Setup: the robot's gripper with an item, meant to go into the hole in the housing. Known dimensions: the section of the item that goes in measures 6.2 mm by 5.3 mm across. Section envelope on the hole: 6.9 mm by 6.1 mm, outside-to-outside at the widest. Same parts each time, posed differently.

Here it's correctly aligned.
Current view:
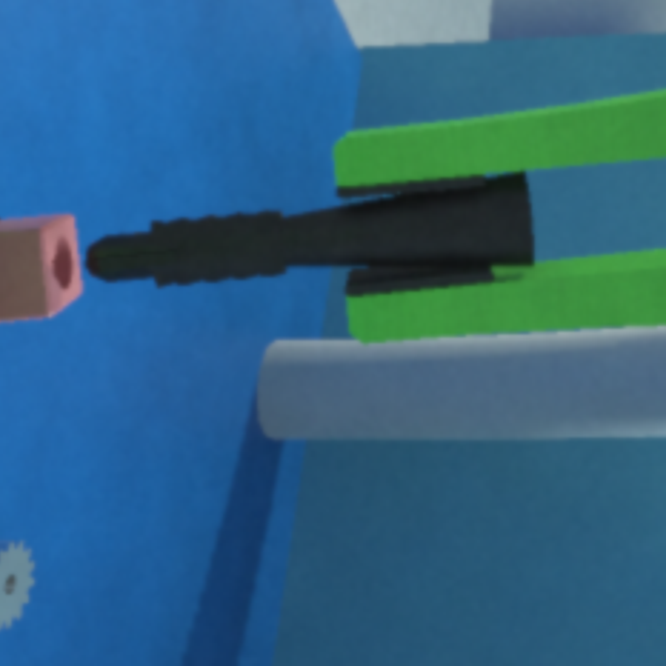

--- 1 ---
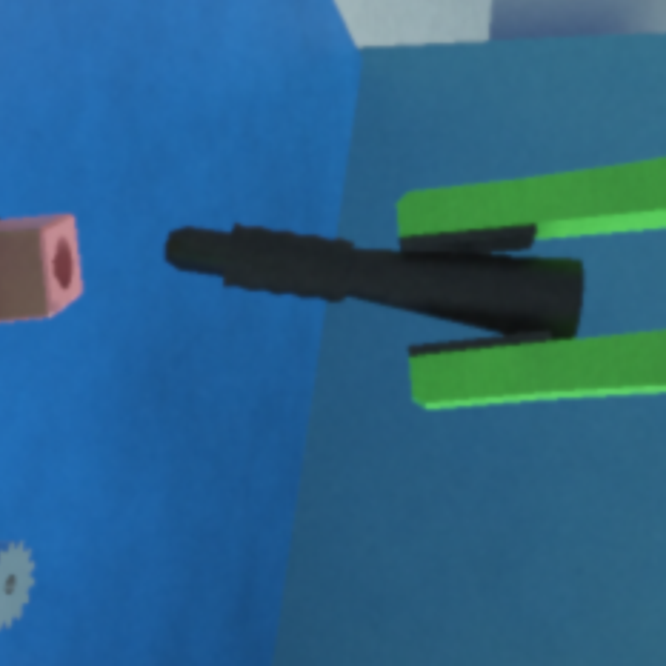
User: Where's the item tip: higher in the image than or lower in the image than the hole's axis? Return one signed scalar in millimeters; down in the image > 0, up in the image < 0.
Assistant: -1

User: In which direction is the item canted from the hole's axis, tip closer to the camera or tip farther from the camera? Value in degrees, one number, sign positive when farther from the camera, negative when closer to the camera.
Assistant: -5

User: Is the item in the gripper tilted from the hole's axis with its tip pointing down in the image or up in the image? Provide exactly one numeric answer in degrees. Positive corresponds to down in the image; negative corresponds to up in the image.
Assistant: -14

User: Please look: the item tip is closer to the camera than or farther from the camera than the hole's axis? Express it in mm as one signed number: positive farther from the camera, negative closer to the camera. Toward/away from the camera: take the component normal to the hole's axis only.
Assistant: +5
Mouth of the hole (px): (63, 263)
